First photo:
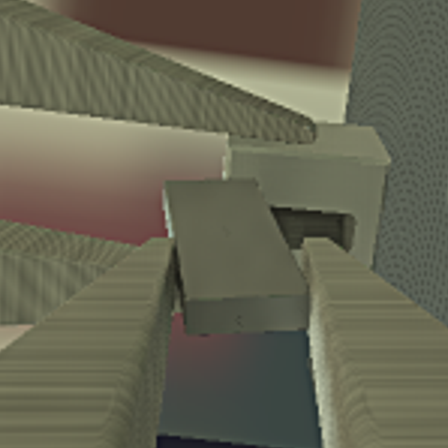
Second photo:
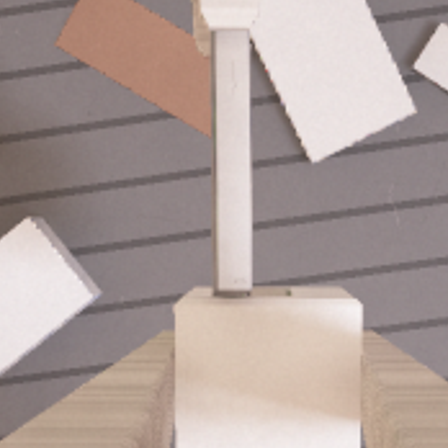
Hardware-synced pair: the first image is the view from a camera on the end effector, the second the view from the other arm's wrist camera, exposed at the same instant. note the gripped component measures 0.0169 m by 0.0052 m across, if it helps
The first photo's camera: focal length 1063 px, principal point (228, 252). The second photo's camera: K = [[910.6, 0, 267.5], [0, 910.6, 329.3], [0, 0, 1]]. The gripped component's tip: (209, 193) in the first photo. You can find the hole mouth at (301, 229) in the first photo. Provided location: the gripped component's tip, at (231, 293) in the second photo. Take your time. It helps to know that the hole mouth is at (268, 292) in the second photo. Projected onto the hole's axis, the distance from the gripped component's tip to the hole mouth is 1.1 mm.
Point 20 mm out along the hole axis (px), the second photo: (268, 174)
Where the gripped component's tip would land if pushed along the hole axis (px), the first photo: (209, 191)
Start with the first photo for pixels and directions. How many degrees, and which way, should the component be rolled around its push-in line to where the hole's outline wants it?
6° clockwise.
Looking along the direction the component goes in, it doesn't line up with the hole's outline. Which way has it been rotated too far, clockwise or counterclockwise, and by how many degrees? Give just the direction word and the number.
counterclockwise 6
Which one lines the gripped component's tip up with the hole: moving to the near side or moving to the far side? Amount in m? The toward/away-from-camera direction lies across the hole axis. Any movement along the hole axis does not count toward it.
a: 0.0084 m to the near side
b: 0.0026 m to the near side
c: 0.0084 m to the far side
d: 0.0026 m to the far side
c
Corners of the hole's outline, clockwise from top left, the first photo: (251, 204), (357, 214), (351, 254), (246, 244)
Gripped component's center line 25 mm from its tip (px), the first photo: (223, 235)
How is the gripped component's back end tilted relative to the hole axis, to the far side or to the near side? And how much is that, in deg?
0°
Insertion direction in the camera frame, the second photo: [0.00, 0.99, 0.11]
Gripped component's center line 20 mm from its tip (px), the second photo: (230, 162)
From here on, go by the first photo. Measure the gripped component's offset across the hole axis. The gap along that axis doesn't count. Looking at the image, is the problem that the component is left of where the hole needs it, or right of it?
It's left of it.
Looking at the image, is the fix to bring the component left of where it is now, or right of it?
The fix is to bring it right.
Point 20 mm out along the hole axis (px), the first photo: (308, 266)
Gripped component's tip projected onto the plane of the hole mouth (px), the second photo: (231, 300)
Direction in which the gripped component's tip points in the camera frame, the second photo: [0.01, 1.00, -0.01]
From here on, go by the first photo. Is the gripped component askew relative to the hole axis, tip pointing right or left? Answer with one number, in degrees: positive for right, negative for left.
-7
